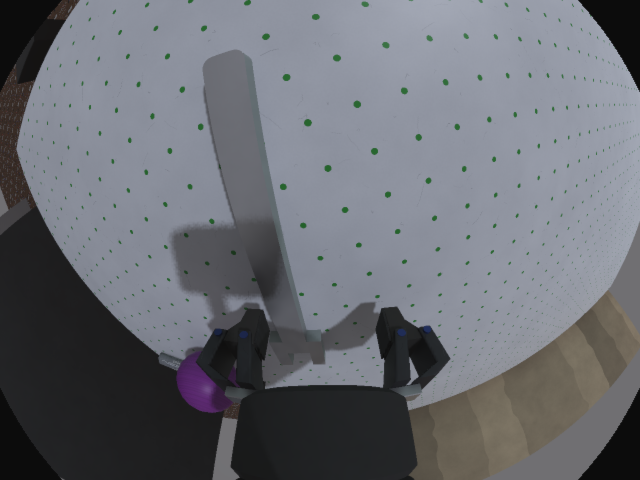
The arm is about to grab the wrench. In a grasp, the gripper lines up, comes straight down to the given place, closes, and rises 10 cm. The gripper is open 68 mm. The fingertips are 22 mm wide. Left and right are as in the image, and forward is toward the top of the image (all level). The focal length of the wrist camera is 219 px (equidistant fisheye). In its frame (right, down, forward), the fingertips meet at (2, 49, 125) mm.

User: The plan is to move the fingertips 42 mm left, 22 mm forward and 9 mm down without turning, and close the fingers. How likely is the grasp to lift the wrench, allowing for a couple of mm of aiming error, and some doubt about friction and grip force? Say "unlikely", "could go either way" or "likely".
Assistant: likely

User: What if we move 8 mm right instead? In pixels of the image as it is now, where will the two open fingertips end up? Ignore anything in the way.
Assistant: (278, 321) and (389, 318)
